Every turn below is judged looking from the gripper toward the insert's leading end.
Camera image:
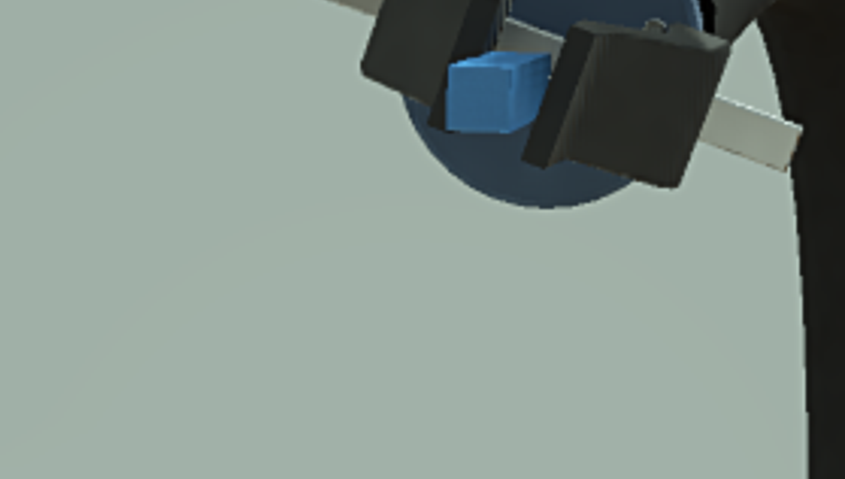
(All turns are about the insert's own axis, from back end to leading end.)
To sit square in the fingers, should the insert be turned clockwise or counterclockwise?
Counterclockwise
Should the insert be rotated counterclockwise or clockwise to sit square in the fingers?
Counterclockwise
